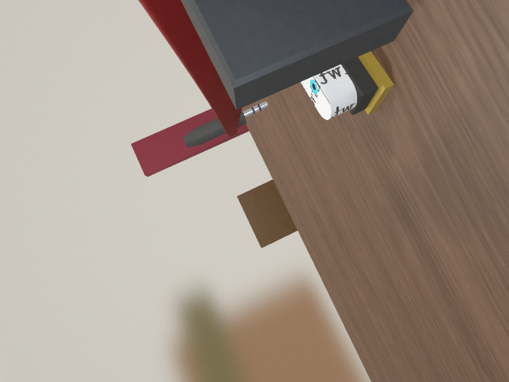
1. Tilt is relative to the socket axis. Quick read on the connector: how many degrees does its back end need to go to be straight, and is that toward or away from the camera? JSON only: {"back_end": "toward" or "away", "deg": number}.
{"back_end": "toward", "deg": 5}
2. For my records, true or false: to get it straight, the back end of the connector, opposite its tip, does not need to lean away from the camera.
True
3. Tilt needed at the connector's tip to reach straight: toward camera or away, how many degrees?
Away, 5°
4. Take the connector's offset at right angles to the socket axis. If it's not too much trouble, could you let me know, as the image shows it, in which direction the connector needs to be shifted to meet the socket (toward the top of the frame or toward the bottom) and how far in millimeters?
Toward the bottom of the frame, 1.6 mm
